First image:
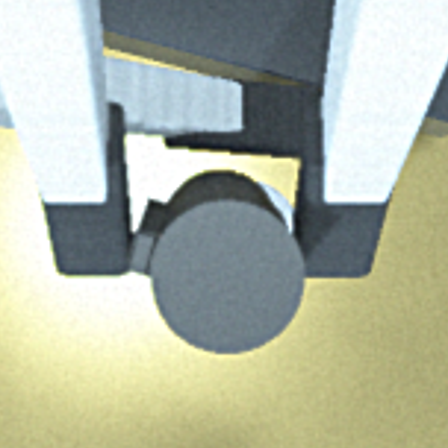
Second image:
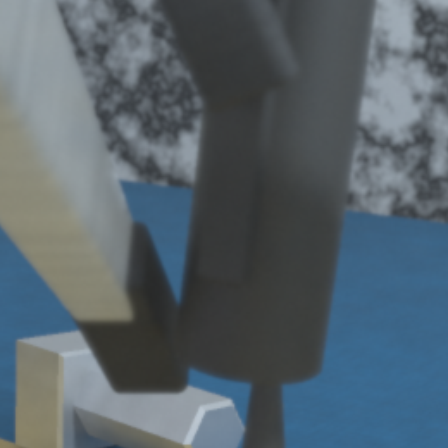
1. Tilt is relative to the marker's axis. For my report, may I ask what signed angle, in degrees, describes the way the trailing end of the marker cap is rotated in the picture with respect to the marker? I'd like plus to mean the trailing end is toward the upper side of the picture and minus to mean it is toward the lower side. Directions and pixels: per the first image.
-5°
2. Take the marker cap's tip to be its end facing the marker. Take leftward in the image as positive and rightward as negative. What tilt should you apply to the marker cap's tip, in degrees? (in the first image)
3°
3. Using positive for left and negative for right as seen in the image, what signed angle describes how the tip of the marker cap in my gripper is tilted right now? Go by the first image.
-3°
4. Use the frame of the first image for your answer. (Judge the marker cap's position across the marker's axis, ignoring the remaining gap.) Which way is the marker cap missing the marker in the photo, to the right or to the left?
It's missing it to the left.
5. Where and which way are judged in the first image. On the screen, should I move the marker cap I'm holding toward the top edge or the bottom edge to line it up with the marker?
bottom
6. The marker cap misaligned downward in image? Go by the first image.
No
